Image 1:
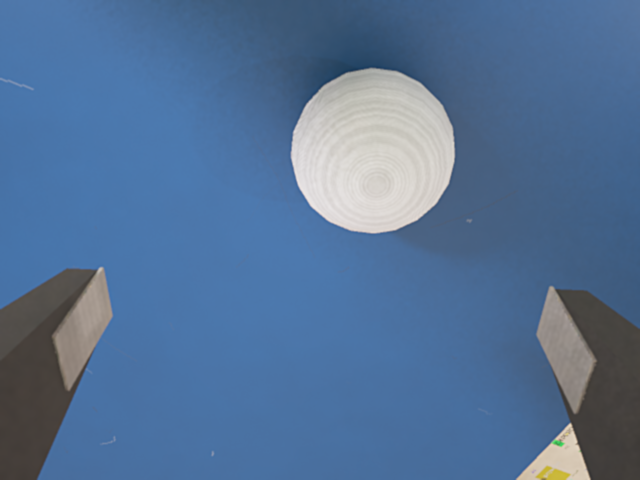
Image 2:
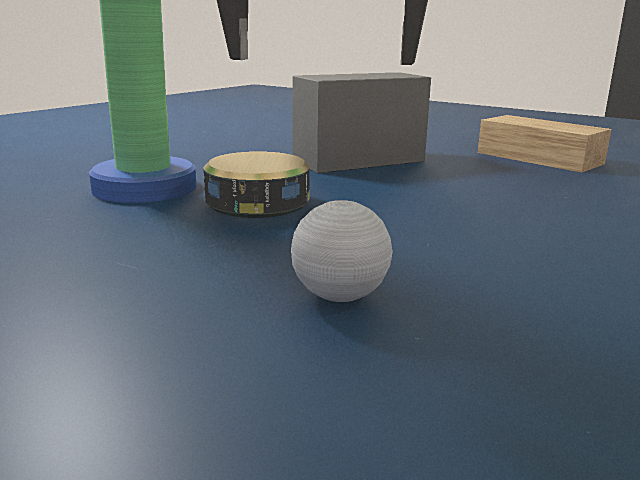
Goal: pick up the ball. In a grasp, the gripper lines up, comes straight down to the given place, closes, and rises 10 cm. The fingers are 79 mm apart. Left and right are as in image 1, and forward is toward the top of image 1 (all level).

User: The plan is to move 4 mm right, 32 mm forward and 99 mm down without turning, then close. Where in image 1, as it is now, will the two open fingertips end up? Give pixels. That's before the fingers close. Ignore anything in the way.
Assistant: (216, 22) and (473, 32)

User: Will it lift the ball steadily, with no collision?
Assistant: No.

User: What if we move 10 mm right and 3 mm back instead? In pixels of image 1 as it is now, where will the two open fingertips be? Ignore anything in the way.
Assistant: (164, 306) and (593, 325)

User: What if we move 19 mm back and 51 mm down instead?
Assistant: (186, 245) and (471, 257)

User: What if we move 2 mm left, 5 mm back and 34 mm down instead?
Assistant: (156, 228) and (486, 242)

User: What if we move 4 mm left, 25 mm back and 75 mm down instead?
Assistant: (194, 223) and (441, 233)

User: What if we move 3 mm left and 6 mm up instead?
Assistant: (78, 311) and (535, 331)
